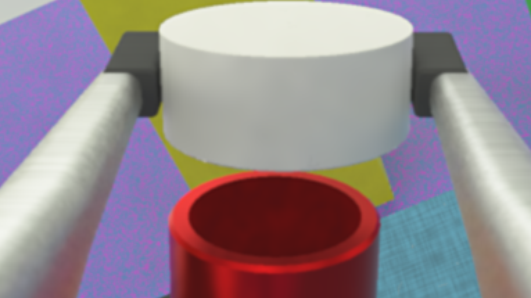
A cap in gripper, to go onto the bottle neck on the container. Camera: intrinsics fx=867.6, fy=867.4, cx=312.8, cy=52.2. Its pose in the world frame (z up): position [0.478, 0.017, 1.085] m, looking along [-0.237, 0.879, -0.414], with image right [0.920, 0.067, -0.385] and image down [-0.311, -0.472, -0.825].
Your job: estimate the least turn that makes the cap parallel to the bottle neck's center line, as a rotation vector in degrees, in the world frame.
[2, 1, -1]
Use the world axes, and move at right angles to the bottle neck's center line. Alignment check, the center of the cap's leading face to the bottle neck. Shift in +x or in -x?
-x
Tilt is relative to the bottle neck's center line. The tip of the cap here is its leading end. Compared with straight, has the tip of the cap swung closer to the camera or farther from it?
closer
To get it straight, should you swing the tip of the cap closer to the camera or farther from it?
farther
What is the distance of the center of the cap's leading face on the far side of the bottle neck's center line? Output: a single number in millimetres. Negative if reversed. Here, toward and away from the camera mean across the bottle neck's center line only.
5.3
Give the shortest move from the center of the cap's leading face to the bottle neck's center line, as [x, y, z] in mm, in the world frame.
[-0.7, -5.4, 1.5]
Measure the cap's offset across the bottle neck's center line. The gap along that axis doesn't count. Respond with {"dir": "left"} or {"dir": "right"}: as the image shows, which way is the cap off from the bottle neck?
{"dir": "right"}
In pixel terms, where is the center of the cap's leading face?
x=287, y=126
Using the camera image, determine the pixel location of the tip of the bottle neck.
x=275, y=212
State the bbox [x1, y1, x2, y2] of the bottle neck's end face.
[172, 169, 376, 266]
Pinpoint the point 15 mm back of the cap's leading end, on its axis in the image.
x=286, y=36
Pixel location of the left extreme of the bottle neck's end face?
x=173, y=211
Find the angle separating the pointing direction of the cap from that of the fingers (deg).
98°
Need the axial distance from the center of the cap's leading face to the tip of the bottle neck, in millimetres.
12.8 mm
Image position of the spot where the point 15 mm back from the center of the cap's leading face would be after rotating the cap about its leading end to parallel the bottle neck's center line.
x=288, y=37
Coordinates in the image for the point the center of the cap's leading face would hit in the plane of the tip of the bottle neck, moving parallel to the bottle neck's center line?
x=285, y=197
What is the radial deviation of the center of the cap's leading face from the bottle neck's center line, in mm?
5.6 mm
